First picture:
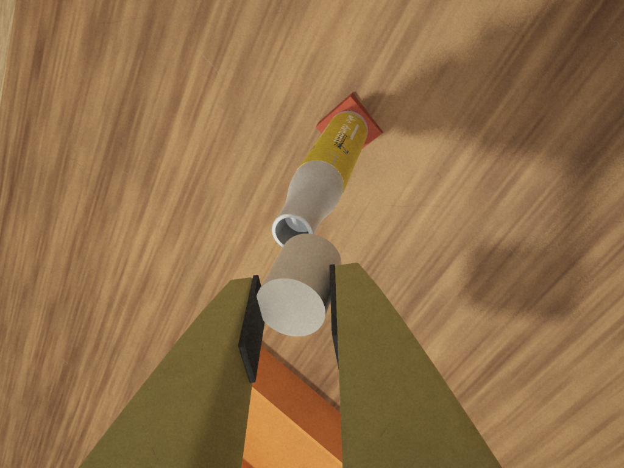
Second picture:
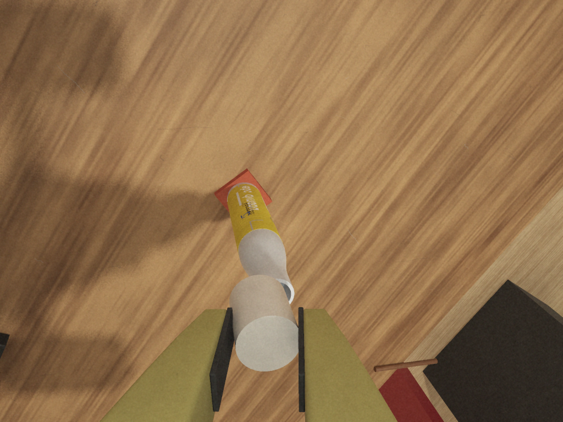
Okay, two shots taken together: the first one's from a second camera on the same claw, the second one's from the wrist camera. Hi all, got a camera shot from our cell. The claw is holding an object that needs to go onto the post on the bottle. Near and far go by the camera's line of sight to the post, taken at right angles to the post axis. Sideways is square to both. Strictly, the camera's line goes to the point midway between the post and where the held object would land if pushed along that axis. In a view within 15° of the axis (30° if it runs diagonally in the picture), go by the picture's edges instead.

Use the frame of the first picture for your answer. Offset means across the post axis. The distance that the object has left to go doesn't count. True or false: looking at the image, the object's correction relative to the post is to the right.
False
